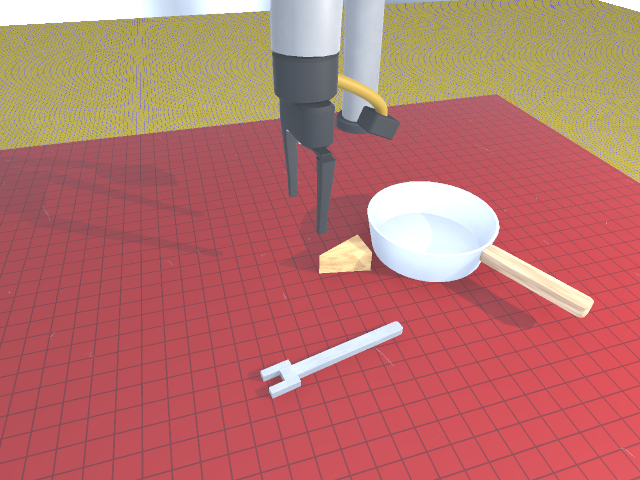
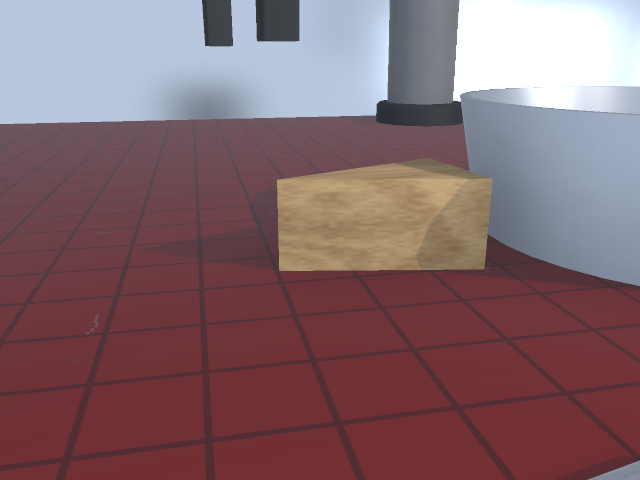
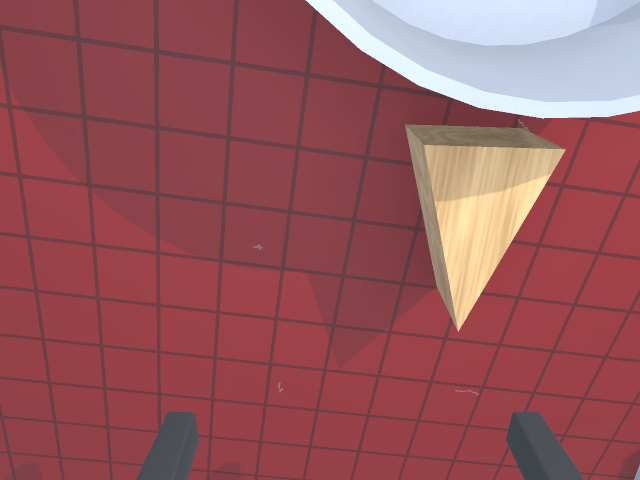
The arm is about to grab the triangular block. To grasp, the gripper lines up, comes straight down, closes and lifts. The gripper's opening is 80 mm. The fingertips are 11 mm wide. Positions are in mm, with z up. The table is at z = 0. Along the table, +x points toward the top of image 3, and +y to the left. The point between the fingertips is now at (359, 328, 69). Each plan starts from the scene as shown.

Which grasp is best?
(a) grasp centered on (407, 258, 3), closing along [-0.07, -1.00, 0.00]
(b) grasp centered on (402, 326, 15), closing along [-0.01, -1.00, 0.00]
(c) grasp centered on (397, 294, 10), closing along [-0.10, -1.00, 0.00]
(c)
